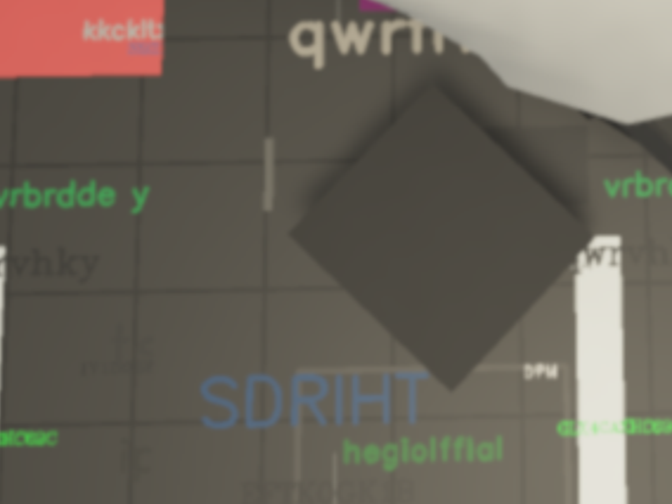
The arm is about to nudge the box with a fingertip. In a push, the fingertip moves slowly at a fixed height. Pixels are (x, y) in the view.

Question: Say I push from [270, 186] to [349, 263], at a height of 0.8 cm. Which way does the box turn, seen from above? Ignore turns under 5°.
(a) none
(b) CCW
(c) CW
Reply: b
